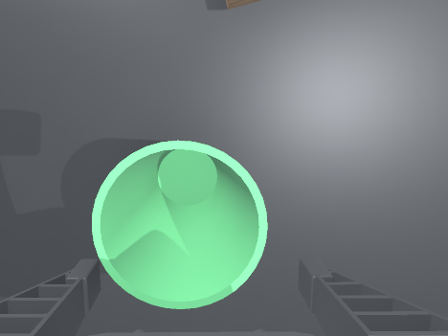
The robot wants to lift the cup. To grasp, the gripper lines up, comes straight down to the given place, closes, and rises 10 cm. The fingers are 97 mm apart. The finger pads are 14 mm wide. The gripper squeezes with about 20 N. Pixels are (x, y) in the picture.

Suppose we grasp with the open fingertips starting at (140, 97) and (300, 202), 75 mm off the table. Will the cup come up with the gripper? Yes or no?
No
